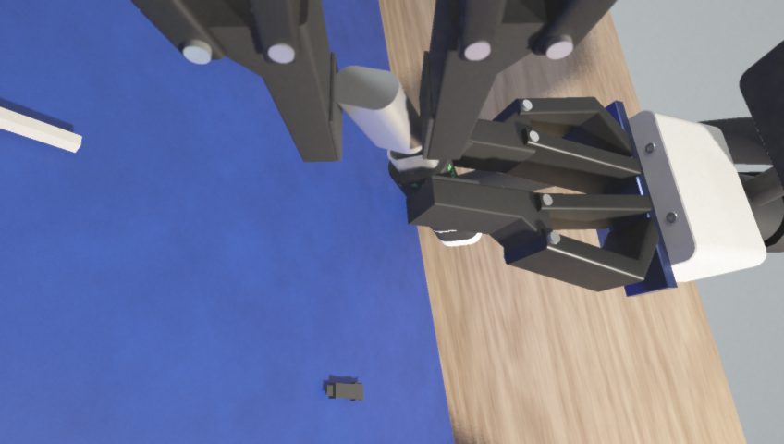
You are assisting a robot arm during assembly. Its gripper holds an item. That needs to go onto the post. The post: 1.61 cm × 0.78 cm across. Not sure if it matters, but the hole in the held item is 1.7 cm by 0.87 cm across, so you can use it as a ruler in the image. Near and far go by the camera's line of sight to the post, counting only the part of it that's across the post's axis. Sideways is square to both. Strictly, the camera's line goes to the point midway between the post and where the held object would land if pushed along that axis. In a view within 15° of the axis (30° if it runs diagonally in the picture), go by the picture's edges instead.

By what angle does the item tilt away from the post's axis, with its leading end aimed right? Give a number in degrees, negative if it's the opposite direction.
2
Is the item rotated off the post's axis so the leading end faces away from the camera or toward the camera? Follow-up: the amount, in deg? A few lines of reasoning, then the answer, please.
Leading end at (398, 134)
20 mm back along its center line: (374, 102)
If it were straight, that would be at (375, 97)
The difference has a component of 4.2 px toward the camera
At about 2.92 px/mm, that's 4.2 / 2.92 = 1.4 mm
Its back end leans asin(1.4 / 20) = 4° that way, so its leading end points away from the camera
Final answer: away, 4°
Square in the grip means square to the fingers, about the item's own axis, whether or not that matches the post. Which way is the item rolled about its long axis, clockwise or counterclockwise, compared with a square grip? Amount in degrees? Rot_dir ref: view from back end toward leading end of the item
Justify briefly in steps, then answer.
Across its leading end, its midline runs from (392, 150) to (404, 119)
Square in the fingers, that would run from (399, 151) to (398, 119)
So it's rolled about 24° clockwise
Final answer: clockwise, 24°
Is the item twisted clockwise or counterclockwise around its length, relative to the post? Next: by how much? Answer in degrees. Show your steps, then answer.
Across its leading end, its midline runs from (392, 150) to (404, 119)
Matched to the post, that would run from (399, 150) to (397, 119)
So it's rolled about 25° clockwise
Final answer: clockwise, 25°
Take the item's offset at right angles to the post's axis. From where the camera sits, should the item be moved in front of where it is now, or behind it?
behind
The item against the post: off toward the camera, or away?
toward the camera
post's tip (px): (409, 148)
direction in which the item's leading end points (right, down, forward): [0.33, 0.25, 0.91]
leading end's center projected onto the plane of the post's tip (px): (414, 160)
